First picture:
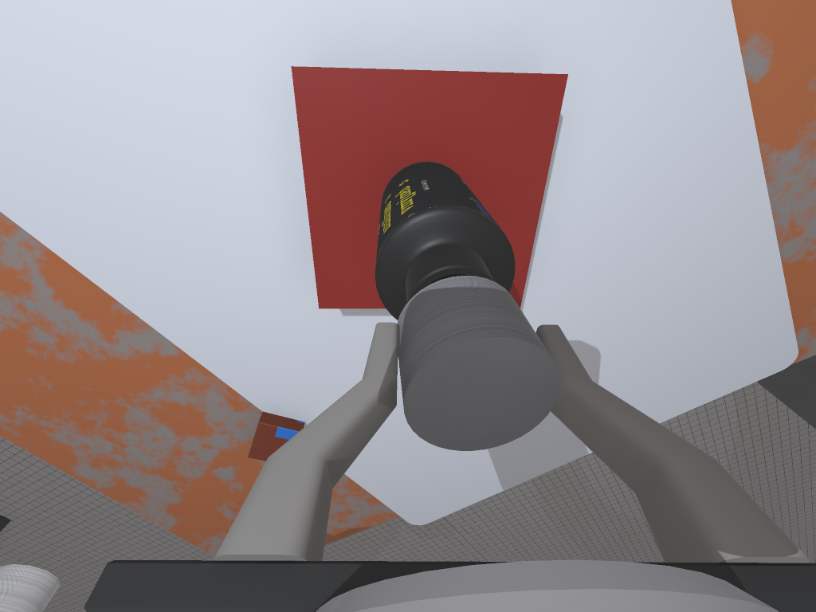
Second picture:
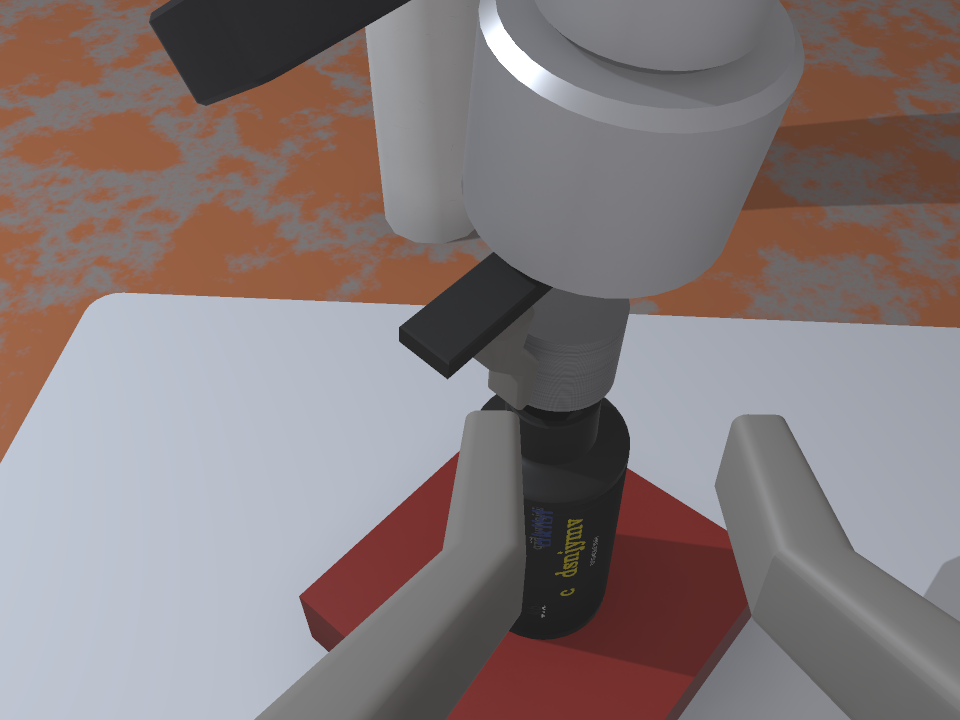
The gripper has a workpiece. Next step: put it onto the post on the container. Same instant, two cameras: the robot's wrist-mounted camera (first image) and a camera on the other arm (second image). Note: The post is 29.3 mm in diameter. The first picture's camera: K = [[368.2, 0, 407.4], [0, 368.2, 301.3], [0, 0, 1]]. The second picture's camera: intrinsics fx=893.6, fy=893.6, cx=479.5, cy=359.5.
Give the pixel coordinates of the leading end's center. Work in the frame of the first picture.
(457, 330)
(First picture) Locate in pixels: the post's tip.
(454, 308)
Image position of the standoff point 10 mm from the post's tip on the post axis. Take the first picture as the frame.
(459, 326)
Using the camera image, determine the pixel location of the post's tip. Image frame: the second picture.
(553, 390)
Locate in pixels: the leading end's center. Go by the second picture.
(554, 367)
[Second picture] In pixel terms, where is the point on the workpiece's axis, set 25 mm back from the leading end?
(564, 303)
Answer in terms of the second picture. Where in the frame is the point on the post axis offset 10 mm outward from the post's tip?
(555, 368)
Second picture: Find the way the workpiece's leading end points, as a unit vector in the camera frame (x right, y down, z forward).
[-0.04, 0.70, 0.71]
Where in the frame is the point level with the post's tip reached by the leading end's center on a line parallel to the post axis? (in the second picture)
(553, 392)
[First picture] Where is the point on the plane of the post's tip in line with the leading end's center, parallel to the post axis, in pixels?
(452, 309)
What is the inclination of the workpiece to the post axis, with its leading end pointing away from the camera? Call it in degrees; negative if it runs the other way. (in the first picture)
-2.7
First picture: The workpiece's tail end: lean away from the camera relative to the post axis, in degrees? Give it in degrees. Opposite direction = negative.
+2.7
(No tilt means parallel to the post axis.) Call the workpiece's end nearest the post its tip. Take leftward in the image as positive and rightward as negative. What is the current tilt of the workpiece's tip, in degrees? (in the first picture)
2.4°
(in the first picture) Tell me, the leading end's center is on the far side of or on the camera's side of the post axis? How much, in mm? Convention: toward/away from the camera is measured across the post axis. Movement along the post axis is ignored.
Far side, 0.1 mm
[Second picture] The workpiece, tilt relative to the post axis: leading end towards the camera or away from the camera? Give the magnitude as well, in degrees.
Towards, 1.5°
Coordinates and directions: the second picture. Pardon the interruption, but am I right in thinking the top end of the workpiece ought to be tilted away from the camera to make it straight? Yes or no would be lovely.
No
